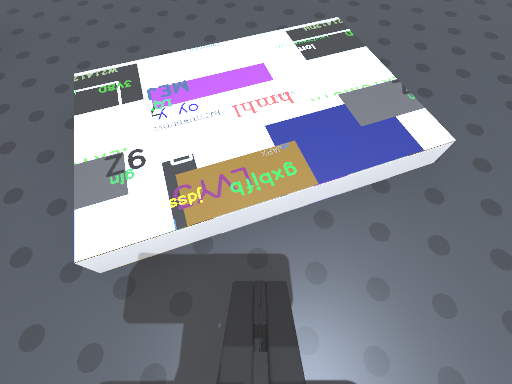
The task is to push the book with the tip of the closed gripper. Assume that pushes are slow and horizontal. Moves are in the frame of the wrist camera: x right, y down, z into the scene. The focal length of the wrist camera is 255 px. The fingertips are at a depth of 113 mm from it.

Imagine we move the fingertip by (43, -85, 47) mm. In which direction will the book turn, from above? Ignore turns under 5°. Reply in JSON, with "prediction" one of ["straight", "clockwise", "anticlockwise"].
{"prediction": "anticlockwise"}
